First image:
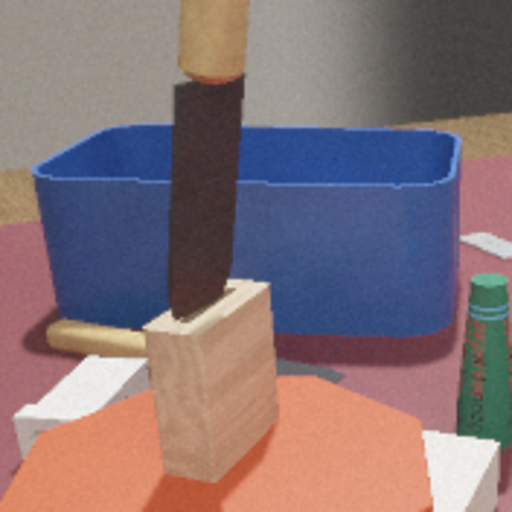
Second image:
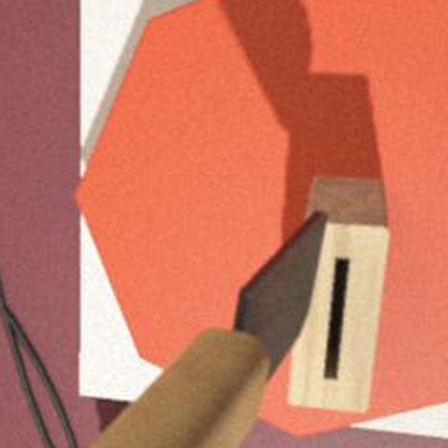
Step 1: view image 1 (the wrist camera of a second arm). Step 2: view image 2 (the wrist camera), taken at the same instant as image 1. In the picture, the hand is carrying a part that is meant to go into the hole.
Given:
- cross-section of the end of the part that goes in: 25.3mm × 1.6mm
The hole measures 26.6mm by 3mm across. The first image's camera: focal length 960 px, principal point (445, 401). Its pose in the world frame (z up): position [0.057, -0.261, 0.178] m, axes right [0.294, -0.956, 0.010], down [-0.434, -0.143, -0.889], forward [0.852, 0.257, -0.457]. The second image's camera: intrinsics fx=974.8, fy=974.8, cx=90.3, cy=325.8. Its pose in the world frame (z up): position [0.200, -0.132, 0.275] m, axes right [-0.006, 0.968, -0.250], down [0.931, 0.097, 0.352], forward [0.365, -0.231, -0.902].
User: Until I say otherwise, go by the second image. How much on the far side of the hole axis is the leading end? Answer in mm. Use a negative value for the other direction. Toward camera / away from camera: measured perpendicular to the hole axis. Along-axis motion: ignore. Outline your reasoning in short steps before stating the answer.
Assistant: The second image: leading end at (317, 263), hole at (336, 320)
The first image: leading end at (199, 308), hole at (209, 304)
Let g be the gap along the axis, d the offset away from the second image's camera, and s the offset to the right in the second image
s ≈ -4.8 mm
In the second image it looks -10.9 mm out along the axis: 0.35 g + 0.94 d + 0.03 s = -10.9
In the first image it looks -0.7 mm out along the axis: 0.93 g + 0.3 d + 0.19 s = -0.7
Solving: g = 4.5 mm, d = -13.1 mm
Answer: -13.1
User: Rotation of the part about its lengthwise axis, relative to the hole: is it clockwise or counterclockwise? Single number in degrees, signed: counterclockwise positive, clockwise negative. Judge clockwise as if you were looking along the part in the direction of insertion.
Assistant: -5
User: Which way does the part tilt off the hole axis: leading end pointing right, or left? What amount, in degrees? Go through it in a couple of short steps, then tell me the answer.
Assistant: Leading end at (317, 263)
50 mm back along its center line: (245, 352)
If it were straight, that would be at (303, 361)
The difference has a component of 58.5 px left
At about 6.73 px/mm, that's 58.5 / 6.73 = 8.7 mm
Its rear end leans asin(8.7 / 50) = 10° that way, so its leading end points right
Answer: right, 10 degrees
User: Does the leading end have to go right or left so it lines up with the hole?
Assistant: right
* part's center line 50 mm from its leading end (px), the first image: (209, 112)
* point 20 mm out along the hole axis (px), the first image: (201, 233)
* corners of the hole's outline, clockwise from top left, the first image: (178, 321), (228, 287), (238, 288), (188, 323)
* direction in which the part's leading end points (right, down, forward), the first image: [-0.18, 0.85, 0.50]
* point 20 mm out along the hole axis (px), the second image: (333, 357)
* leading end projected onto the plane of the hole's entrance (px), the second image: (317, 256)
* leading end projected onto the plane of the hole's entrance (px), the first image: (200, 324)
